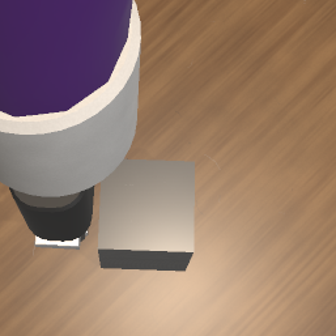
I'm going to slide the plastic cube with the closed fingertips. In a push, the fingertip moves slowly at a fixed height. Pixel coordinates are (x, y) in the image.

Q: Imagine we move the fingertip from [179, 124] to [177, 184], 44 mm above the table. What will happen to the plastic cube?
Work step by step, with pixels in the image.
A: In the image, it goes mostly down.
The center of mass is at [145, 217]. Projected to the push's height, it's at [146, 210].
The push's line passes right of the center of mass.
Pushing down, right of the center of mass, turns it clockwise.
Answer: It slides, and turns clockwise by about 15° (seen from above).
